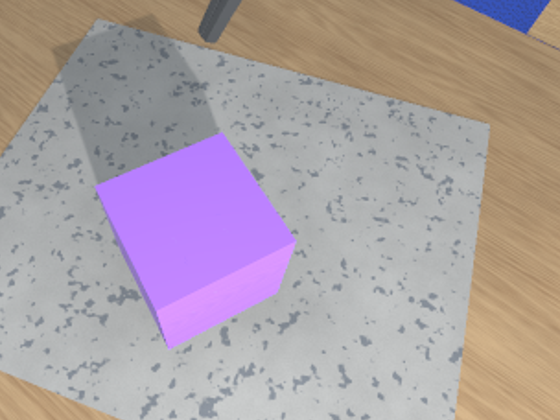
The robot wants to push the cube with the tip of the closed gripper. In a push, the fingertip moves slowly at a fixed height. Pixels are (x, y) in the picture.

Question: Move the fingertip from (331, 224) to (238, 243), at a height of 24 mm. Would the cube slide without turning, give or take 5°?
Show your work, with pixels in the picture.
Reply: In the picture, it goes mostly left.
The center of mass is at (194, 244). Projected to the push's height, it's at (195, 250).
The push's line passes through the center of mass.
Pushing left, through the center of mass, slides it with almost no turn.
Answer: Yes.
